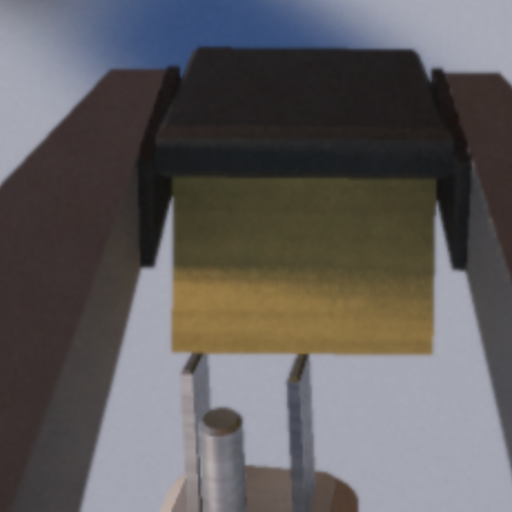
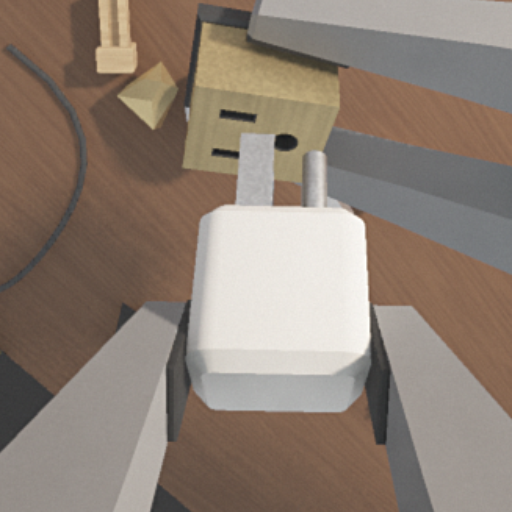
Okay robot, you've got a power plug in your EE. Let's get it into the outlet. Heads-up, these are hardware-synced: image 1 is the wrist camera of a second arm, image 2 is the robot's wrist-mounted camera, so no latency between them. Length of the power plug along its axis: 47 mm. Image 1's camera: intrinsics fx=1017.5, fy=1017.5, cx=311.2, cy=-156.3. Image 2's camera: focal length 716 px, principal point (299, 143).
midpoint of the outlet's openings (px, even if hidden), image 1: (303, 284)
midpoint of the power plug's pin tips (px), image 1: (234, 385)
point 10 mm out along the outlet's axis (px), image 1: (302, 366)
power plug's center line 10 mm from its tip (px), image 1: (238, 470)
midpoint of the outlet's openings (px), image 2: (257, 139)
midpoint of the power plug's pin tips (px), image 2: (284, 154)
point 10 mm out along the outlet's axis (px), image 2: (255, 176)
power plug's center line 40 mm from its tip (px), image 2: (278, 352)
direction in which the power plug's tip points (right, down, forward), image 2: [0.01, -0.80, 0.60]
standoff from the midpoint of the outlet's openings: 9.7 mm
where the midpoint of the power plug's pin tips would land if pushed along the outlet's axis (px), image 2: (284, 118)
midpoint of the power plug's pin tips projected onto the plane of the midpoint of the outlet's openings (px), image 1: (234, 302)
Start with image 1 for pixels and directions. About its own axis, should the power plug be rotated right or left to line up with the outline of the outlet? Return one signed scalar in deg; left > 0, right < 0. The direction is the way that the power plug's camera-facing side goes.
-11
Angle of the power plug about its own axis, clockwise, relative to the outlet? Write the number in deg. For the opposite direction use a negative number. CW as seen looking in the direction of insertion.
-11
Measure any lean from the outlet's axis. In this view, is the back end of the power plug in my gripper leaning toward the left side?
No
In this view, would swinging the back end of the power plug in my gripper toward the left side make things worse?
No
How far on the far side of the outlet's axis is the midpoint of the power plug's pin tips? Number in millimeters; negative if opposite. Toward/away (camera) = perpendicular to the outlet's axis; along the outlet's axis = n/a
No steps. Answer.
-4.1
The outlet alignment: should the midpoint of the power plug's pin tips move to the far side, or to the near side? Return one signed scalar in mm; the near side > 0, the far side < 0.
-4.1
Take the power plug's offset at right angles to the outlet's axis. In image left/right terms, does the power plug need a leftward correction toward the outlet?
No
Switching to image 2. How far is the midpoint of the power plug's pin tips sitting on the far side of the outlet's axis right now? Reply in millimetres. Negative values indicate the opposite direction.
-6.8
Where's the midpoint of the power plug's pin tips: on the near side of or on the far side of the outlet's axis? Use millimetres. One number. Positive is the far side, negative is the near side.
-6.8
